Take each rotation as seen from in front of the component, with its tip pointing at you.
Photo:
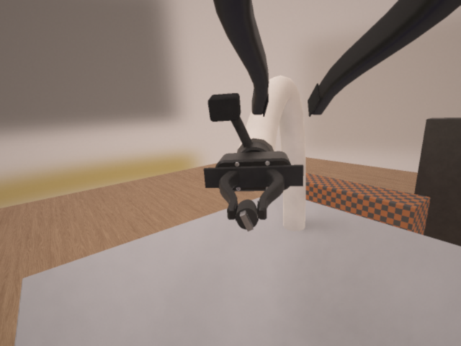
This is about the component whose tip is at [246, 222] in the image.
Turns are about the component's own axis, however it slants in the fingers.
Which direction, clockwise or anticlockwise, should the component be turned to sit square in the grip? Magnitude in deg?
23° clockwise

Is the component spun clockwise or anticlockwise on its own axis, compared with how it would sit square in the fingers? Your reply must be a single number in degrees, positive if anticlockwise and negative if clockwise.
+23
